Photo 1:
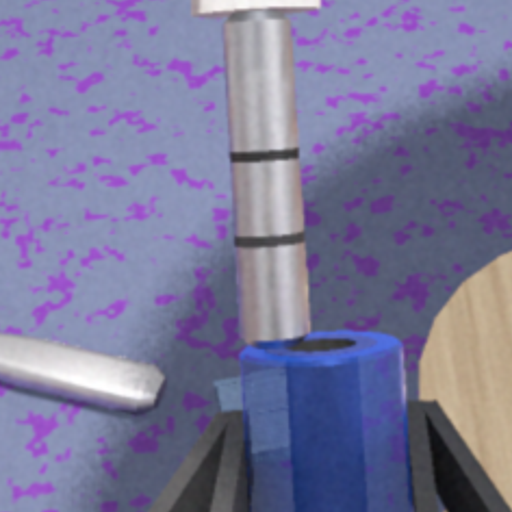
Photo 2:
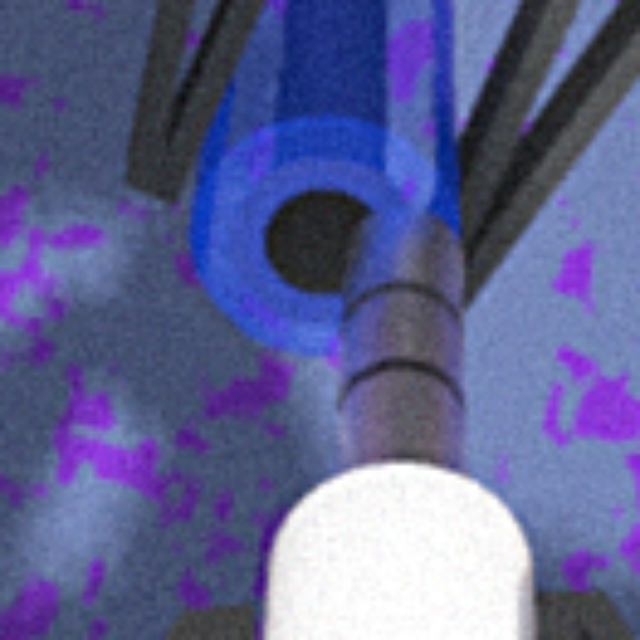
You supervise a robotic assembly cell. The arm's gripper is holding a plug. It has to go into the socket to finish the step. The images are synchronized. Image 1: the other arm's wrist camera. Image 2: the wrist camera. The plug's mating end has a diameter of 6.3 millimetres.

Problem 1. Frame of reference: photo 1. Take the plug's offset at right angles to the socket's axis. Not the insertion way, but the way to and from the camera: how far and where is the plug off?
1.4 mm too close to the camera
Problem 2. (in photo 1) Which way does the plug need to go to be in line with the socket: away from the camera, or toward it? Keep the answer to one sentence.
It needs to go away from the camera.
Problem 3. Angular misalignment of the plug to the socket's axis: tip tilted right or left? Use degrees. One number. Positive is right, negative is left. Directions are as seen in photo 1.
0
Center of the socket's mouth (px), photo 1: (320, 345)
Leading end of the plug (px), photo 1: (275, 344)
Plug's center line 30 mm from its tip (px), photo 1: (255, 12)
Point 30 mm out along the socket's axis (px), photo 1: (300, 17)
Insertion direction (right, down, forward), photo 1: [0.06, 1.00, -0.07]
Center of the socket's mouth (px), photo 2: (324, 242)
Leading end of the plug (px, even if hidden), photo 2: (402, 250)
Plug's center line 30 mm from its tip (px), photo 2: (400, 578)
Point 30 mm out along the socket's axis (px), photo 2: (305, 567)
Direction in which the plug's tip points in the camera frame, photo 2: [0.01, -0.32, 0.95]
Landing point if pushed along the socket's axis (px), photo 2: (402, 245)
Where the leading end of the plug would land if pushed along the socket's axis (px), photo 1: (276, 351)
